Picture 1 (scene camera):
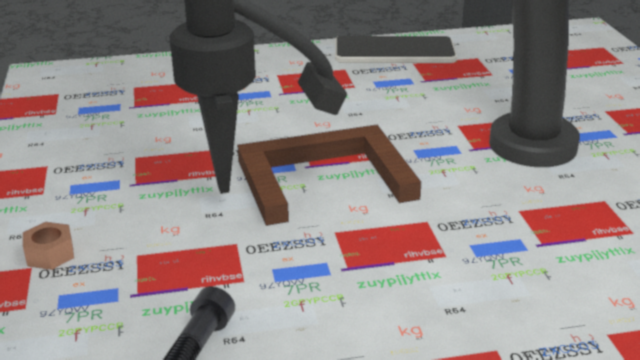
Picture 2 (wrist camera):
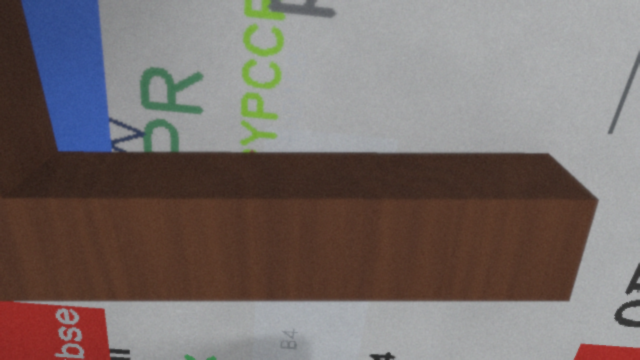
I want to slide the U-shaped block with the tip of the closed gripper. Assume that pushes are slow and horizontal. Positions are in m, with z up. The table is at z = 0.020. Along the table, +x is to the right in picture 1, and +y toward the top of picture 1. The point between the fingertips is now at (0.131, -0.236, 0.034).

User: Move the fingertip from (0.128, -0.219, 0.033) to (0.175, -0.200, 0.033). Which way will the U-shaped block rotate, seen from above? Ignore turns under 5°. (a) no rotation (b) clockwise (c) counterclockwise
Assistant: a
